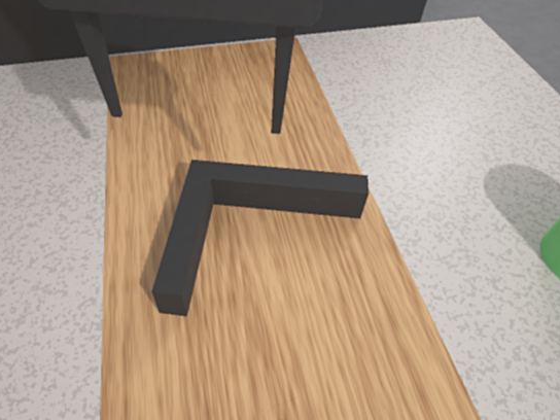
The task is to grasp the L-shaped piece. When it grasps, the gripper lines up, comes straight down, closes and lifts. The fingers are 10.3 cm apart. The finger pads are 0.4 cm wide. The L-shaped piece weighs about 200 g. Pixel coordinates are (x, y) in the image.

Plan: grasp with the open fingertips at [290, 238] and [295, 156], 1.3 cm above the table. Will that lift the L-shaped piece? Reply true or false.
true
